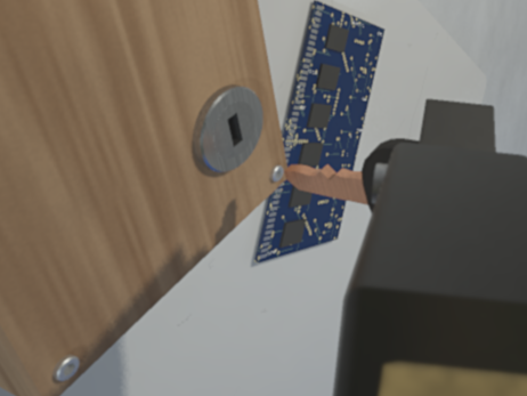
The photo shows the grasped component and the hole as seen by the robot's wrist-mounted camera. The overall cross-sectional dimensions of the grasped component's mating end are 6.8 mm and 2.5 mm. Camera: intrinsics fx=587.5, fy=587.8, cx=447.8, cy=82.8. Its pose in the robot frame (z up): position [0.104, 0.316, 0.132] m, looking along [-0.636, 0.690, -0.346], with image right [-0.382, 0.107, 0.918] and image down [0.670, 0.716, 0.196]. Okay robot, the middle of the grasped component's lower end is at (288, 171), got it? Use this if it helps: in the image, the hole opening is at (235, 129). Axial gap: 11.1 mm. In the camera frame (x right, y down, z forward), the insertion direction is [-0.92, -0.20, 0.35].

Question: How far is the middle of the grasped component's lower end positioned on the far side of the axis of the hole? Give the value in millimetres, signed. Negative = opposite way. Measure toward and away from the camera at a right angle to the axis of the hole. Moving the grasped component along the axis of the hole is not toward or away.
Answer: 8.2
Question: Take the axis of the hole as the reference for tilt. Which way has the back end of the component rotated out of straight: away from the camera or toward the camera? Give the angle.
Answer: Toward the camera, 9°
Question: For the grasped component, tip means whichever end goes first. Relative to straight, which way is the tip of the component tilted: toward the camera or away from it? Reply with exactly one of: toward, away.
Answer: away
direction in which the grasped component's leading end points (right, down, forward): [-0.88, -0.09, 0.46]
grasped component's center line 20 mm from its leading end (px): (361, 187)
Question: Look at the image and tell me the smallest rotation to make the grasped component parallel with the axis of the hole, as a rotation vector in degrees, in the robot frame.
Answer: [-9, -1, 0]
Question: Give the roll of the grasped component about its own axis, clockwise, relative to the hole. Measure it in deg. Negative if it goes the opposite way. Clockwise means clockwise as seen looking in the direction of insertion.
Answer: 0
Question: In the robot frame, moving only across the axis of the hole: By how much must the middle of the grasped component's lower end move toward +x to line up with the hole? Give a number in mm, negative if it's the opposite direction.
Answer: -0.6
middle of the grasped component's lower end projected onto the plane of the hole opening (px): (248, 159)
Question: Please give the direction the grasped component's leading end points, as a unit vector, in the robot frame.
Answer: [-0.02, 0.16, -0.99]
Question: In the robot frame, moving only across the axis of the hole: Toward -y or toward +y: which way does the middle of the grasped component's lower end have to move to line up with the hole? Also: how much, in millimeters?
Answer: -y, 9.8 mm
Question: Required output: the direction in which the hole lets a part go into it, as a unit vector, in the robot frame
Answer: [0.00, 0.00, -1.00]
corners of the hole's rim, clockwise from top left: (227, 119), (236, 112), (242, 140), (233, 147)
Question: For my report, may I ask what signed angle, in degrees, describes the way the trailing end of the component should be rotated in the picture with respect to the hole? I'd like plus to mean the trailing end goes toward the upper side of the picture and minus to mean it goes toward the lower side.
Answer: -4°
